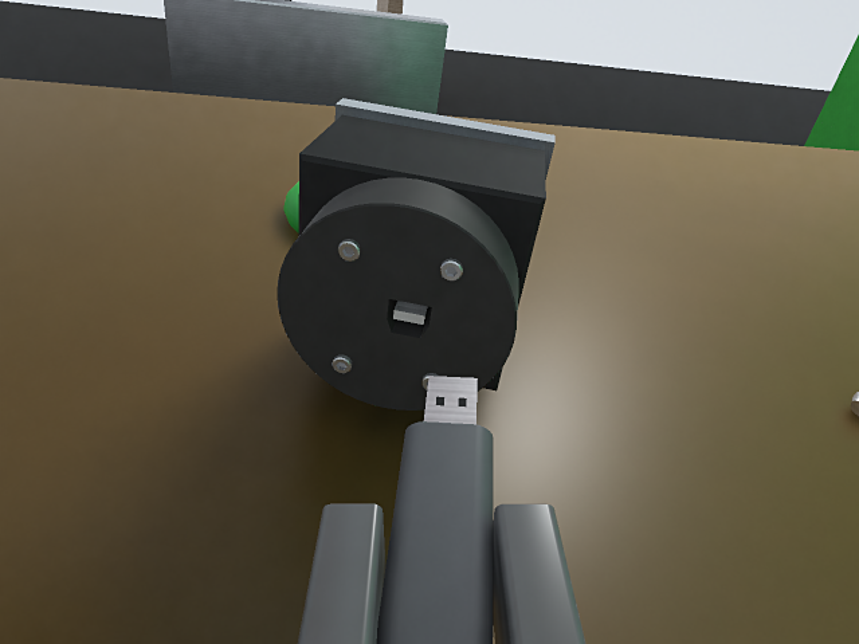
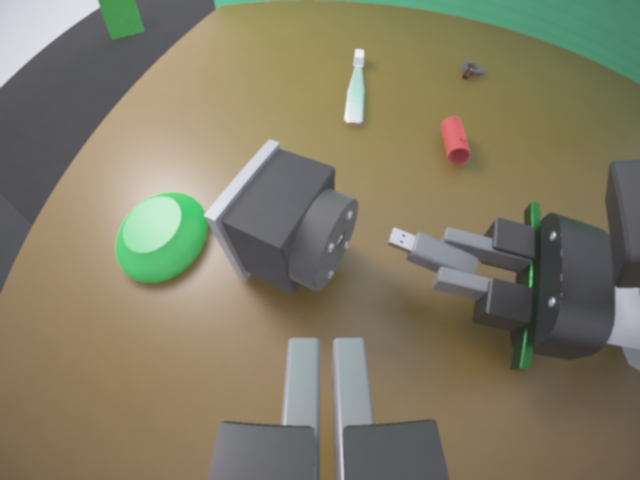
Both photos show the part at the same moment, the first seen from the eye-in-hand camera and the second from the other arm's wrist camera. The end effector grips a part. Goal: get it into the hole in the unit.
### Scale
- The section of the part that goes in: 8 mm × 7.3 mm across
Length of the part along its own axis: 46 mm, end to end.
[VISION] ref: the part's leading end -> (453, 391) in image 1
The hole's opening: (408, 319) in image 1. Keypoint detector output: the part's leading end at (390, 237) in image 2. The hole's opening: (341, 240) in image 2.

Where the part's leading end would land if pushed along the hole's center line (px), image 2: (350, 221)
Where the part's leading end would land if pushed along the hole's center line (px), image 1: (466, 321)
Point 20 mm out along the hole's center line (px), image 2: (377, 256)
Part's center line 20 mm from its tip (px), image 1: (445, 493)
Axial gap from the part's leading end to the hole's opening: 21.7 mm
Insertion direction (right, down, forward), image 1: [0.16, -0.53, 0.83]

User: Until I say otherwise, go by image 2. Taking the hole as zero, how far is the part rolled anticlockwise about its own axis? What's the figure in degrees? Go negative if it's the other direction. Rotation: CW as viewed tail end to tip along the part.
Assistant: +7.5

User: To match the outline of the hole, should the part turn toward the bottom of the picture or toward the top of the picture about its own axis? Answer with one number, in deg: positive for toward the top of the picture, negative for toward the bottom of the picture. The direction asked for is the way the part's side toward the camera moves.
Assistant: +7.5

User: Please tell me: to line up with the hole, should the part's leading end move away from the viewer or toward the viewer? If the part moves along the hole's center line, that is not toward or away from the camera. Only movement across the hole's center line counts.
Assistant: Toward

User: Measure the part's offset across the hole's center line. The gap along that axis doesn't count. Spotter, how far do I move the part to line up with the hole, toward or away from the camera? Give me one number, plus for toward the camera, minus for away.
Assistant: +4.2 mm

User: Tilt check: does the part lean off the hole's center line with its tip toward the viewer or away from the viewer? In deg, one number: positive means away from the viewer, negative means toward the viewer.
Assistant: -8.3

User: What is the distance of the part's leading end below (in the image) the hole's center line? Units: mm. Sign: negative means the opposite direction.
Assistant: -11.1

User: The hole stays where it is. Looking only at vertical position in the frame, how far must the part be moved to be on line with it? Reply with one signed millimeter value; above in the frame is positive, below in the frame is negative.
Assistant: -11.1 mm
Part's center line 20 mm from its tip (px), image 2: (426, 252)
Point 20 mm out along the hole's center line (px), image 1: (387, 381)

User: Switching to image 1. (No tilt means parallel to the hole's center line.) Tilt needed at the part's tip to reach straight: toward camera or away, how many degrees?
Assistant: Away, 6.3°

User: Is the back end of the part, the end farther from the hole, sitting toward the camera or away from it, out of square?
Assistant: Away from it
